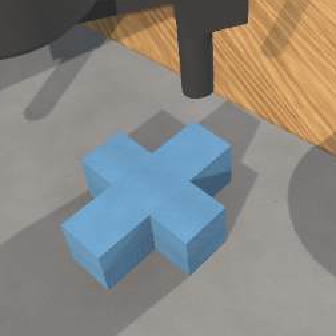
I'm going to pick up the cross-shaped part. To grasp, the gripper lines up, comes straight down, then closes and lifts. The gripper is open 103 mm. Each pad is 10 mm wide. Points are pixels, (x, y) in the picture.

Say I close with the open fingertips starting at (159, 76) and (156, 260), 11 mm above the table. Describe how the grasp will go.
It's held firmly, and lifts cleanly.
